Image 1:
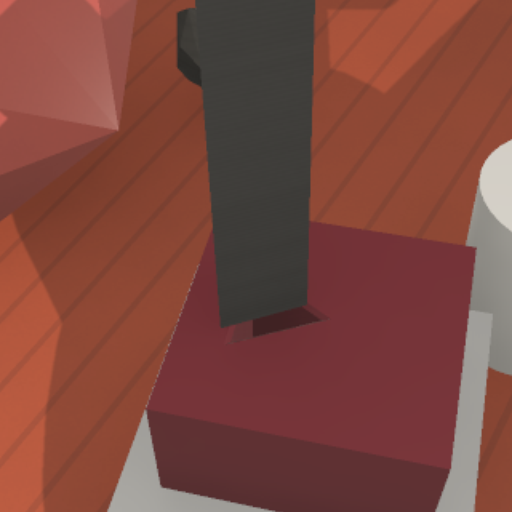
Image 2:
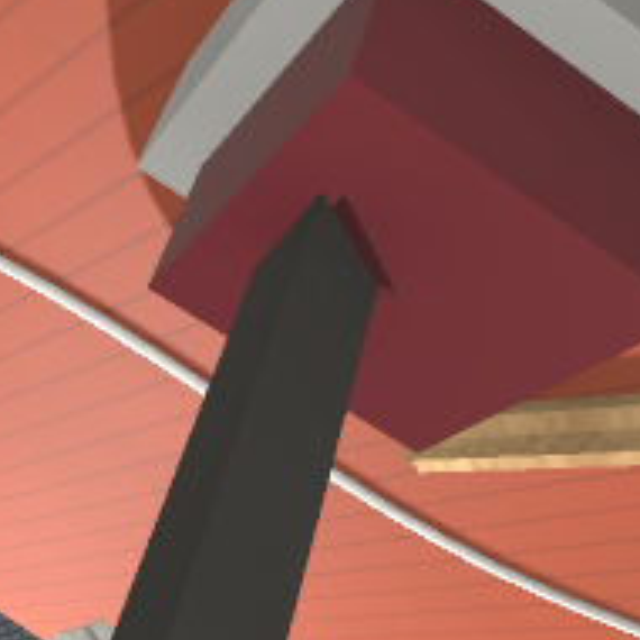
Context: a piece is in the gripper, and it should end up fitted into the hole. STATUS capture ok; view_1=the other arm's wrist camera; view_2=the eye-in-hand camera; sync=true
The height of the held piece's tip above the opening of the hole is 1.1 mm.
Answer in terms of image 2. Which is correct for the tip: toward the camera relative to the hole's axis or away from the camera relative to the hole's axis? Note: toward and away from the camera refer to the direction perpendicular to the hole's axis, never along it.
Toward

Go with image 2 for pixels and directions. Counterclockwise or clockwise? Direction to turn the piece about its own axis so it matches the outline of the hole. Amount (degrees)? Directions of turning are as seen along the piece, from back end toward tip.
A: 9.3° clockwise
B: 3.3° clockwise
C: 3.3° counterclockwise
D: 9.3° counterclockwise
B

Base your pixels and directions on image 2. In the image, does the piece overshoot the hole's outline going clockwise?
No.

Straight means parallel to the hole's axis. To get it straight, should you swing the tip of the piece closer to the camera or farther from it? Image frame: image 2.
closer

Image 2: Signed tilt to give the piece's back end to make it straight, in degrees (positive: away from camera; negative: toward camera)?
+6.4°
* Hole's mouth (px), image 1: (268, 308)
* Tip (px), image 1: (255, 299)
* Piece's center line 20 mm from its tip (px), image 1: (251, 189)
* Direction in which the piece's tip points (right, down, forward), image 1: [0.04, 0.67, 0.74]
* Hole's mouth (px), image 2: (333, 255)
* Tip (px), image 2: (317, 251)
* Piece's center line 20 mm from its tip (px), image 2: (272, 386)
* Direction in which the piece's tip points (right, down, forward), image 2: [0.33, -0.70, 0.63]
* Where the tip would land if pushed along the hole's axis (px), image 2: (319, 244)
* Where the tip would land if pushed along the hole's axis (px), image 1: (255, 304)

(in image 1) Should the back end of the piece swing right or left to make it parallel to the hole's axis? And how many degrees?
Right, 1.3°

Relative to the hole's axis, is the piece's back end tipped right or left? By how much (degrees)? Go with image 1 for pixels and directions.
Left, 1.3°

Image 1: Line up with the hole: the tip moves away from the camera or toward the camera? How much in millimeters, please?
Toward, 0.7 mm

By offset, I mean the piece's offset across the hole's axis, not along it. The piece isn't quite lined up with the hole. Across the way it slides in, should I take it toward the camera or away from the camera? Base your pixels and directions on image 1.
toward
